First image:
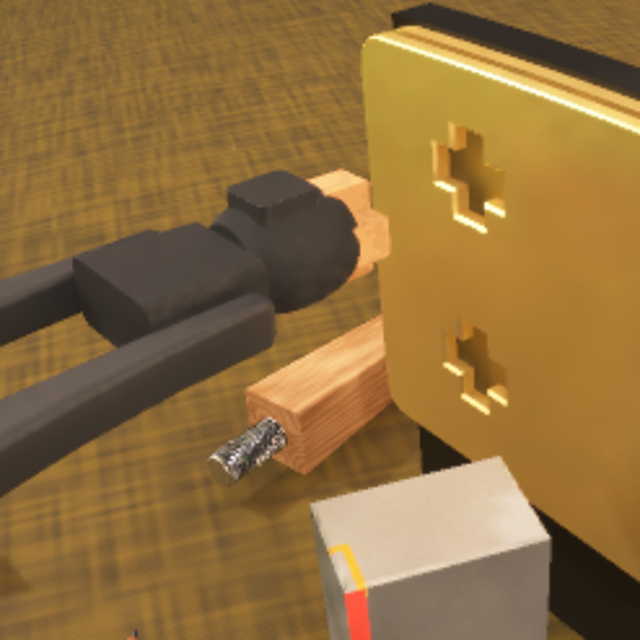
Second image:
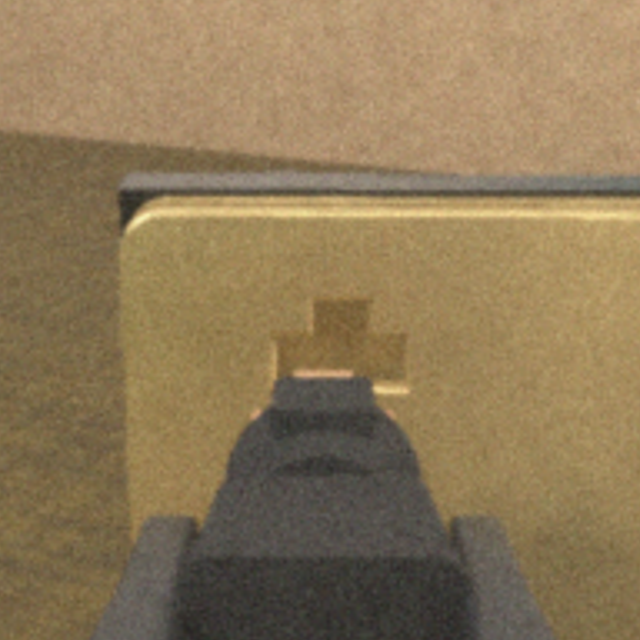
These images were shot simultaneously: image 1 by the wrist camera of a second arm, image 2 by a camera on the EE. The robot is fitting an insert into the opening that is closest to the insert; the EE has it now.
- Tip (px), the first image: (358, 220)
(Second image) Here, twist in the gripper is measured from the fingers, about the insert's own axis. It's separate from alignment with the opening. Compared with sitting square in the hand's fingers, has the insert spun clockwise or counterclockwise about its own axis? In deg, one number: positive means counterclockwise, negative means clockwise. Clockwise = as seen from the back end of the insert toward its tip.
0
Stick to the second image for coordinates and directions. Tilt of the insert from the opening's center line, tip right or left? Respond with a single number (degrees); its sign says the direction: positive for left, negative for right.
1
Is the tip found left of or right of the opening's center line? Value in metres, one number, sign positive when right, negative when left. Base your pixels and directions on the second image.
-0.002
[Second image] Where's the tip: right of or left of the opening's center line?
Left
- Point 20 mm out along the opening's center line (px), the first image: (379, 212)
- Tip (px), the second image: (323, 435)
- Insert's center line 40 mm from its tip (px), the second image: (323, 581)
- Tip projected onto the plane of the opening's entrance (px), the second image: (327, 370)
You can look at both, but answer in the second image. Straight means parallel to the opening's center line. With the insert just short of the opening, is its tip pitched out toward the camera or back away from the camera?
Back away from the camera
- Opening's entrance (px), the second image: (340, 362)
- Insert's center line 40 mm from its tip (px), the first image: (156, 298)
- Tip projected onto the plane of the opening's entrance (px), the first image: (460, 180)
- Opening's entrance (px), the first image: (467, 177)
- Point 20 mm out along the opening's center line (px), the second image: (338, 417)
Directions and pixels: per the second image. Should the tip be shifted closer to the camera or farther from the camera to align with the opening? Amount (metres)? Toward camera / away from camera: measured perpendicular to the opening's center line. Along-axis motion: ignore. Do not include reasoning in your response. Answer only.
Closer, 0.001 m
